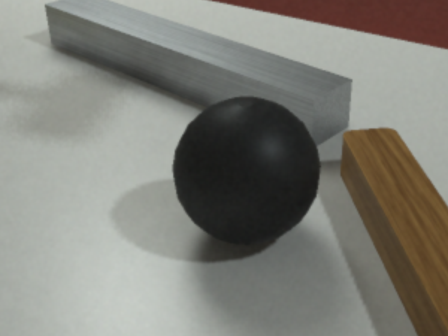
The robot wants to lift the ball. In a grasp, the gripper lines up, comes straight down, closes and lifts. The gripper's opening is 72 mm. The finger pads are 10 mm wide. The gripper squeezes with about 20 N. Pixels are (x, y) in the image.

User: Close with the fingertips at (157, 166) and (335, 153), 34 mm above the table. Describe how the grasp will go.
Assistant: It's held firmly, and lifts cleanly.
